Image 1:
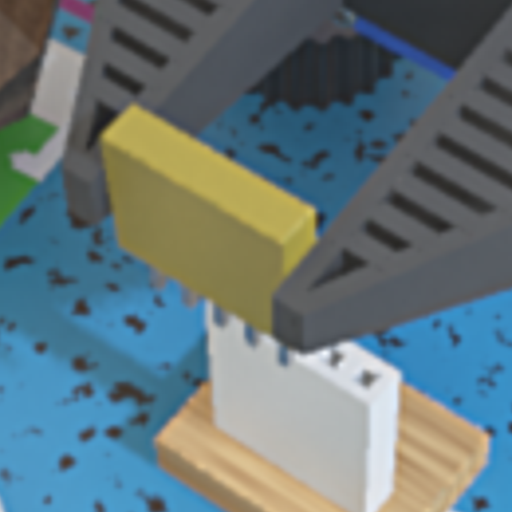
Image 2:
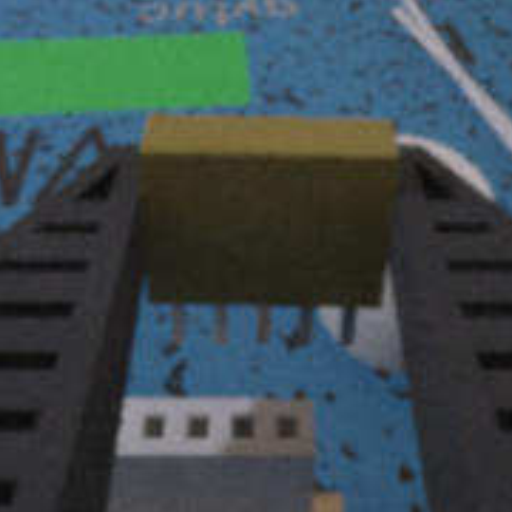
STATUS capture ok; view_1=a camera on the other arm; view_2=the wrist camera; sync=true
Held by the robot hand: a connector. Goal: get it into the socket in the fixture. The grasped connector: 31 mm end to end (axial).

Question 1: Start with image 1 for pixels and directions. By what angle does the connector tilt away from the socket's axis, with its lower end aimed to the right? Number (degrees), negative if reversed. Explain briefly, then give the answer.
Lower end at [222, 322]
30 mm back along its center line: [206, 176]
If it were straight, that would be at [212, 176]
The difference has a component of 6.2 px to the left
At about 8.77 px/mm, that's 6.2 / 8.77 = 0.7 mm
Its upper end leans asin(0.7 / 30) = 1° that way, so its lower end points to the right
=> 1
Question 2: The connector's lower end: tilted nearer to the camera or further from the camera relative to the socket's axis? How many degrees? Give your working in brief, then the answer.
If it were straight, the connector would be seen about 34° from end-on
It's seen about 34° from end-on
Its upper end leans 34 - 34 = 0°
=> 0 degrees
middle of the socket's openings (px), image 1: [301, 337]
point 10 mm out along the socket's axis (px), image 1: [301, 293]
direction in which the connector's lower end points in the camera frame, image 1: [0.02, 0.53, 0.85]
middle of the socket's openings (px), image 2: [199, 425]
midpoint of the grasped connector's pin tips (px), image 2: [262, 338]
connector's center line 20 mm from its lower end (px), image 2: [267, 213]
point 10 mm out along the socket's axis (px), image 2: [196, 368]
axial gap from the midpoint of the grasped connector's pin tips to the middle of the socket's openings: 5.3 mm
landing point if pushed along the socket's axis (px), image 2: [262, 367]
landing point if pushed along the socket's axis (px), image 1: [223, 345]
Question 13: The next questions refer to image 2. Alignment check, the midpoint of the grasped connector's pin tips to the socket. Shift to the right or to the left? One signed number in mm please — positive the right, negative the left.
-7.7
